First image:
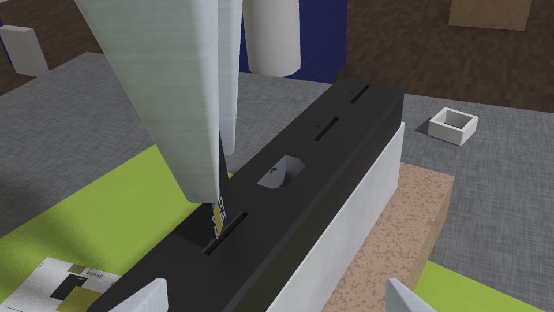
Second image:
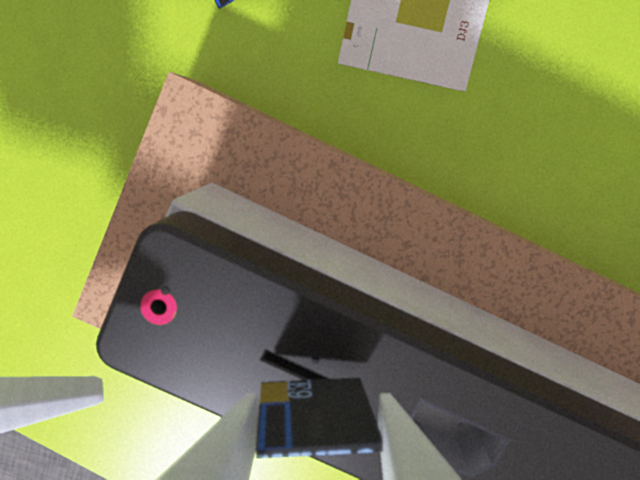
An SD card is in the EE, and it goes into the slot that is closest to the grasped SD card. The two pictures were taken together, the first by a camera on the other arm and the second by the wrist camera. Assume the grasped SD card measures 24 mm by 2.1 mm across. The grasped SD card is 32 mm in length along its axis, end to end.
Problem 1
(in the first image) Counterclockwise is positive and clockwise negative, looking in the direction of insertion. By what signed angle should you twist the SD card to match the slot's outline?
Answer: -26°
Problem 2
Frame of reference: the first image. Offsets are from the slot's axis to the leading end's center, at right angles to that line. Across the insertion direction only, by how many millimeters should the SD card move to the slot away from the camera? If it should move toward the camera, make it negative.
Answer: -1.2 mm
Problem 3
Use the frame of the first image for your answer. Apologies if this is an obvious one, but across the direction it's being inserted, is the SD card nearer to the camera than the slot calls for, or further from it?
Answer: further
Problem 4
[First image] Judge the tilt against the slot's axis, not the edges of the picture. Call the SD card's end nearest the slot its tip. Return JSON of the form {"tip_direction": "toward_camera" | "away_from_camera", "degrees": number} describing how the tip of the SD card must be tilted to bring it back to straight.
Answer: {"tip_direction": "away_from_camera", "degrees": 7}
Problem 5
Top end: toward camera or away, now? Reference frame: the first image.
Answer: away
